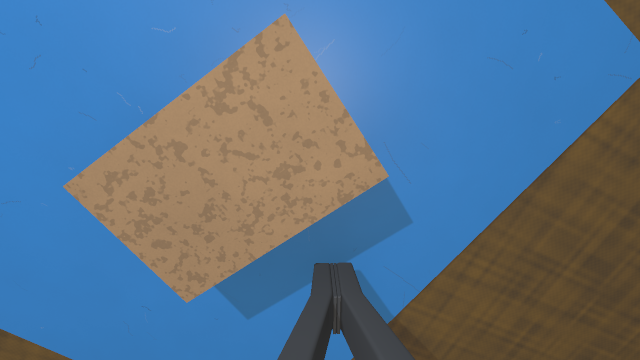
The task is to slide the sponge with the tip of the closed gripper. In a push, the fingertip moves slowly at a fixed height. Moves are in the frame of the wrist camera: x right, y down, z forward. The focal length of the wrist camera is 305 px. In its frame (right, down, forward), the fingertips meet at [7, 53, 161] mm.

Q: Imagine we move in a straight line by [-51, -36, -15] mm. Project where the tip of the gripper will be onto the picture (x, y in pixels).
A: [227, 214]

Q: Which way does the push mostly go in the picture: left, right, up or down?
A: left

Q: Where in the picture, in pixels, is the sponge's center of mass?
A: [236, 169]

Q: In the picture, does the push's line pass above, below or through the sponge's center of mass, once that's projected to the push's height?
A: Below it

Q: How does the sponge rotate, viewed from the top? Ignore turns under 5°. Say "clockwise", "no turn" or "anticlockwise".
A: clockwise
